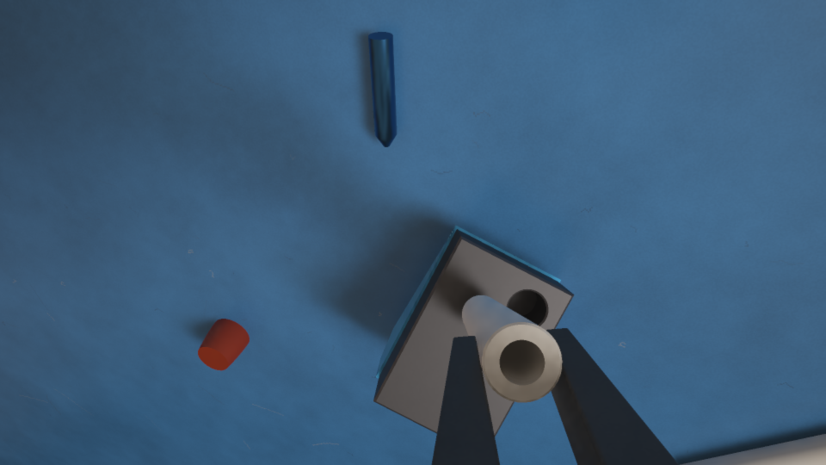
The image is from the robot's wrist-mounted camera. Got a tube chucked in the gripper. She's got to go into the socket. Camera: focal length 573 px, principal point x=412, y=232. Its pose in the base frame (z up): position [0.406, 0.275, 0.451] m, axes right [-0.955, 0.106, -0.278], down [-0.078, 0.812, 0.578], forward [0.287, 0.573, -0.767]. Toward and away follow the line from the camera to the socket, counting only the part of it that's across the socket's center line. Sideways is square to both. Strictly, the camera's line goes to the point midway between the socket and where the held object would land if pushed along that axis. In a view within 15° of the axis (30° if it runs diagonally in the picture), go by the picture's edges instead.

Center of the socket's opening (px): x=527, y=309
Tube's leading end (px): x=481, y=314
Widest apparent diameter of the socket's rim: 39 px
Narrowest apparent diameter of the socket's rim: 38 px
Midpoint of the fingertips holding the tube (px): x=510, y=353
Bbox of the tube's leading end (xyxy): [462, 295, 500, 334]
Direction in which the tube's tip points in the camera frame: [0.05, 0.06, 1.00]
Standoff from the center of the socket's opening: 8 mm
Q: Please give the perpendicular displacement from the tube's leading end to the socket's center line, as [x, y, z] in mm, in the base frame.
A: [-17.6, 1.7, -4.8]
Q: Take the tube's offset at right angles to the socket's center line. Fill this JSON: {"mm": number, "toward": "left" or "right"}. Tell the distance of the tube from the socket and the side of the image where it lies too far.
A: {"mm": 16, "toward": "left"}
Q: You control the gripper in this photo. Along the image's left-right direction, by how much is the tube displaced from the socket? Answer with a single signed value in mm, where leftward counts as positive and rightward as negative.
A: +16 mm
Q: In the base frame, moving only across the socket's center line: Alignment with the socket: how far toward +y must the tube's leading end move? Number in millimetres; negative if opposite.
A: 2
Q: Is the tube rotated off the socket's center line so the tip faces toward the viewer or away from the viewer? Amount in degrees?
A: Away, 9 degrees
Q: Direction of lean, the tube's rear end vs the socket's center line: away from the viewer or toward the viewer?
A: Toward
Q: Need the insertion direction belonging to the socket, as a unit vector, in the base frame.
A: [0.27, 0.49, -0.83]
